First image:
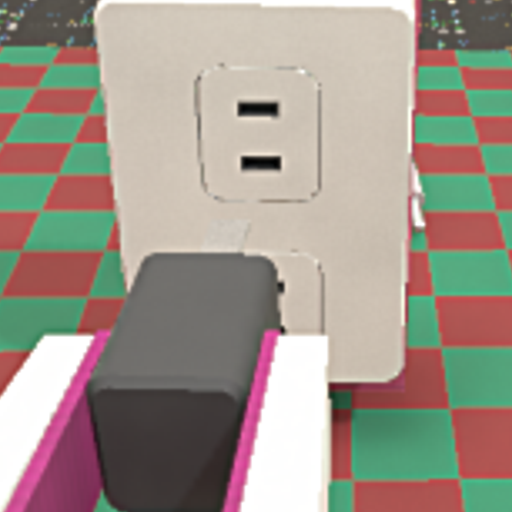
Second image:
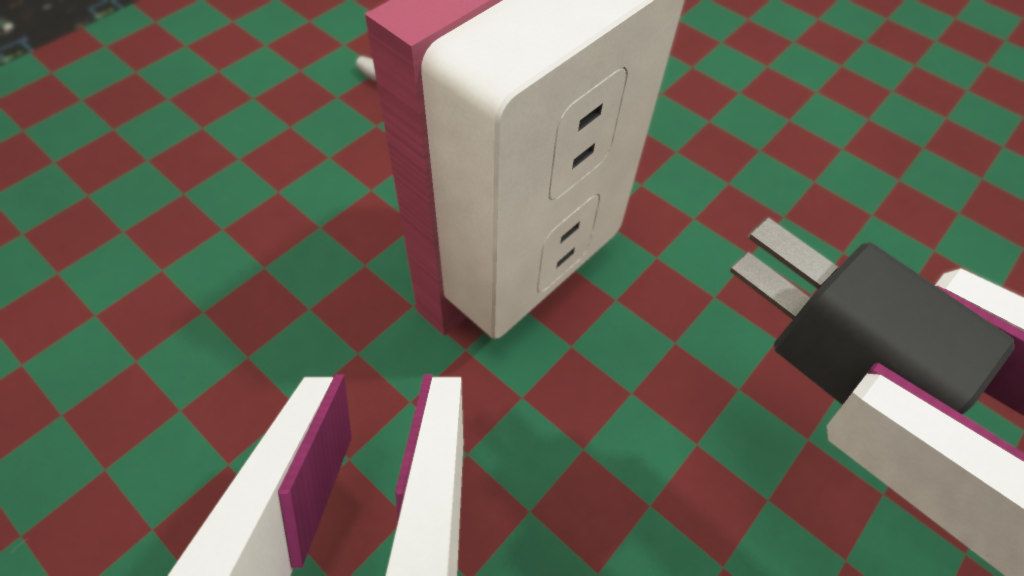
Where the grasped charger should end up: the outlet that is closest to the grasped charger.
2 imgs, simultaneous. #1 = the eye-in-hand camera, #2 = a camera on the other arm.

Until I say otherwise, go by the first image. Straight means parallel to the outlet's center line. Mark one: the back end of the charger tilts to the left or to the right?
left
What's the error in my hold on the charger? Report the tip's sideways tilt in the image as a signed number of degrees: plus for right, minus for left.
3°
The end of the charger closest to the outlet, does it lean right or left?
It leans right.
